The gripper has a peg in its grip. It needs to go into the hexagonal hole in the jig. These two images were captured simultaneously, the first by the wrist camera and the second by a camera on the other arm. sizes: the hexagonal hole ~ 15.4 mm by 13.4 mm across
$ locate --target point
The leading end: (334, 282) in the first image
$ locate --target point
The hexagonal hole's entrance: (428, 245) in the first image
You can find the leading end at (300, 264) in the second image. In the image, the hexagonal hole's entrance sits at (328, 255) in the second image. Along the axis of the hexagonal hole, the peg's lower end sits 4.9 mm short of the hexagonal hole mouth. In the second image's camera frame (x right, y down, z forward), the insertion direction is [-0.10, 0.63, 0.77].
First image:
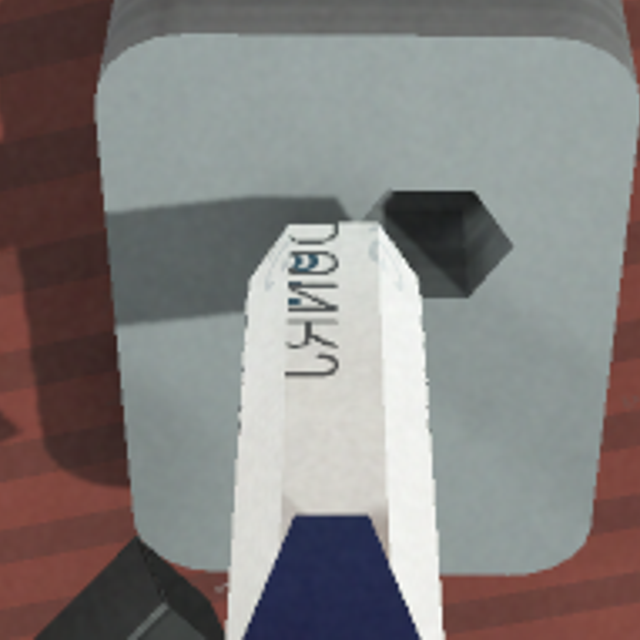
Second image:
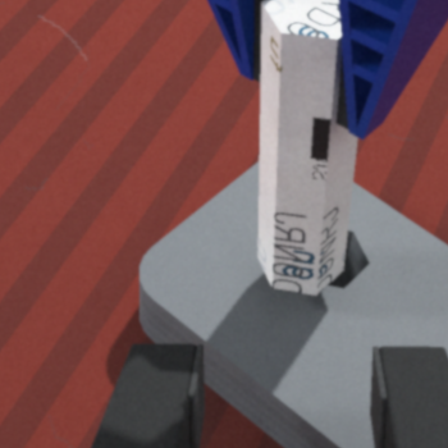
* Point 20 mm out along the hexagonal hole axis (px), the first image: (435, 426)
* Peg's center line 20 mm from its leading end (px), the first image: (334, 453)
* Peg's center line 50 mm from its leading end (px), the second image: (315, 21)
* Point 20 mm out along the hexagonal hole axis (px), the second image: (344, 182)
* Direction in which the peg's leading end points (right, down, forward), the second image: [-0.02, 0.69, 0.72]
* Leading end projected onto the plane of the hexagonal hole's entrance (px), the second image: (297, 280)
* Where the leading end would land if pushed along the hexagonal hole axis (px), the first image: (334, 240)

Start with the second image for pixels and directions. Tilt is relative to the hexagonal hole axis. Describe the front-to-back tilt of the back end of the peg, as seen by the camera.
Leaning away from the camera

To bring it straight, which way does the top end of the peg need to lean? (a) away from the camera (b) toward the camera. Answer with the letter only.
b

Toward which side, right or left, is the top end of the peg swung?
left

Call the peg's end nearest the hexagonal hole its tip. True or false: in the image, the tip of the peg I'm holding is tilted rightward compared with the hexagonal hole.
True

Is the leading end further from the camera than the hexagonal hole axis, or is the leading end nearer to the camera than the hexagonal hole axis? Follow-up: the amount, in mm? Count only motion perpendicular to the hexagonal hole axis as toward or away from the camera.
Nearer, 7.1 mm

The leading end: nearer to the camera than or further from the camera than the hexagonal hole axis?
Nearer

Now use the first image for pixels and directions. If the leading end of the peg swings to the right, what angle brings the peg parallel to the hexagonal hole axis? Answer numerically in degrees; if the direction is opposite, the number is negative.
+1
